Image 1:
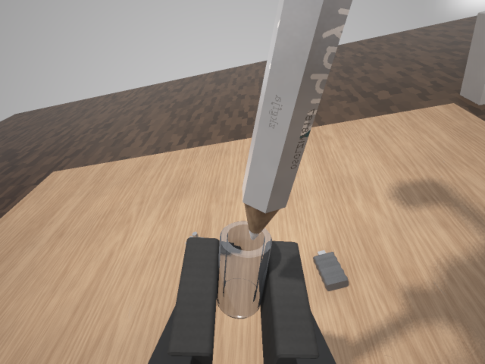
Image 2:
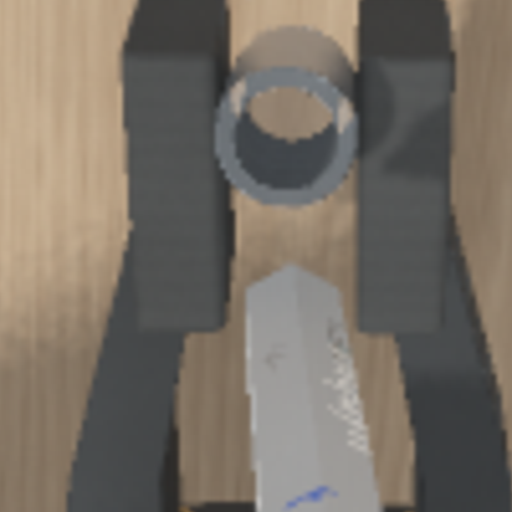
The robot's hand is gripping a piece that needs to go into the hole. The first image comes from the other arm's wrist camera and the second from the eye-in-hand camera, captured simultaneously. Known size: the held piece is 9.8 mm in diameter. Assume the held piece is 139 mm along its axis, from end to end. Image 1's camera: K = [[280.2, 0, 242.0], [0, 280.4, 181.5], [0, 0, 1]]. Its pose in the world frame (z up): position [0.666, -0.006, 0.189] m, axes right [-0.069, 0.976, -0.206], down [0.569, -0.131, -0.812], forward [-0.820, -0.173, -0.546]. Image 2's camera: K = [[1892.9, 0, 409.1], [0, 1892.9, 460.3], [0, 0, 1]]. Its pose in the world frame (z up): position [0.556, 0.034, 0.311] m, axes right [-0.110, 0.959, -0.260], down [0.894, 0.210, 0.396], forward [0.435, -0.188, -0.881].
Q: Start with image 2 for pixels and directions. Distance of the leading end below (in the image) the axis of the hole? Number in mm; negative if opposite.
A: 10.7
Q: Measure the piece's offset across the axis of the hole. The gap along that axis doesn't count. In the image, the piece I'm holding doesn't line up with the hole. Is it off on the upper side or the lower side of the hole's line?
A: lower
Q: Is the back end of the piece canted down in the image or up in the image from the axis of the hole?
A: Down
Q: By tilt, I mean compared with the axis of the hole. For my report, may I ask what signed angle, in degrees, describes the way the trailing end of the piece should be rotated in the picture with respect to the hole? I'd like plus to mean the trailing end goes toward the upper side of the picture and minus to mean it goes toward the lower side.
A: +4°
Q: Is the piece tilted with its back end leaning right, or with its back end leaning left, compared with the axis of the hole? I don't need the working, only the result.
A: Right
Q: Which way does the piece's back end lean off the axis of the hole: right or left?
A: Right
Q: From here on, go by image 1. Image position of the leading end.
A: [252, 238]
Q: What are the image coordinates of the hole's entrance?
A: [246, 236]
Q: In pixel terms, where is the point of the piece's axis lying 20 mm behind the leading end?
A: [272, 162]
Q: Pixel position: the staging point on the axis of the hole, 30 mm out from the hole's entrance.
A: [258, 133]
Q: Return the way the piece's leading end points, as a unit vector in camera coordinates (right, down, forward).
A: [-0.16, 0.81, 0.56]
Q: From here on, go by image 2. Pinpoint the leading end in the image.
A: [286, 269]
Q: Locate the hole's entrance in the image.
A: [285, 139]
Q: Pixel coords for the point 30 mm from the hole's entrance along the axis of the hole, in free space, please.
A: [274, 215]
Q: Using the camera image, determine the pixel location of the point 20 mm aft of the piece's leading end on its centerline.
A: [296, 347]
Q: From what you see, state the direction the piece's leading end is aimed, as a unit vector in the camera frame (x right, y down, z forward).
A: [-0.10, -0.44, 0.89]
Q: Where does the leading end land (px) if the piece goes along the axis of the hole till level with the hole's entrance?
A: [289, 243]
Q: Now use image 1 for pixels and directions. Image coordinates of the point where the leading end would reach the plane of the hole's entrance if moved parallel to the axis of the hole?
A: [248, 267]
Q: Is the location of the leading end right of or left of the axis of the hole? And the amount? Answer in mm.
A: 1.7 mm right
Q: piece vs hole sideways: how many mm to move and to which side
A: 1.7 mm, left
